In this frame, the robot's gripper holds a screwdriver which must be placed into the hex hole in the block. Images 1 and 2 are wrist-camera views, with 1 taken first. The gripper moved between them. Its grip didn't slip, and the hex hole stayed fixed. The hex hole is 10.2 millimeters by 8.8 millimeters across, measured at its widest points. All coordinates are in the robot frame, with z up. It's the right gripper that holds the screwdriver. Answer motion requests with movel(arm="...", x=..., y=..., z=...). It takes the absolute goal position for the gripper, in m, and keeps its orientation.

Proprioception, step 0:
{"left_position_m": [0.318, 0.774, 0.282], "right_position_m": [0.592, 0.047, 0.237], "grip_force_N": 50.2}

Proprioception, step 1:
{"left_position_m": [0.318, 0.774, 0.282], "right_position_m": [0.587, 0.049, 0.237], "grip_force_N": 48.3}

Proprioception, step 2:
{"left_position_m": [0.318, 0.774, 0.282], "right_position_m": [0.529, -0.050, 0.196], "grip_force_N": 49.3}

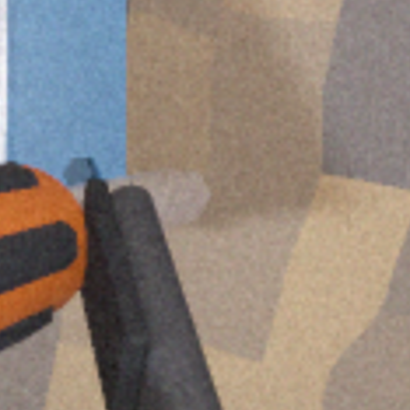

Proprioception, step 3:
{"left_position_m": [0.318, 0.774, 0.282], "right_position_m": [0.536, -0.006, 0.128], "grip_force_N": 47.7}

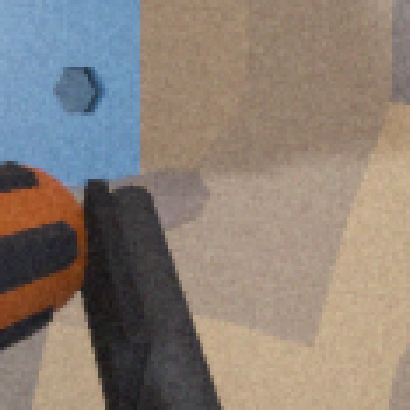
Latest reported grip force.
47.7 N
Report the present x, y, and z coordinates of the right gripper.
[0.536, -0.006, 0.128]
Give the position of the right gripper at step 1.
[0.587, 0.049, 0.237]
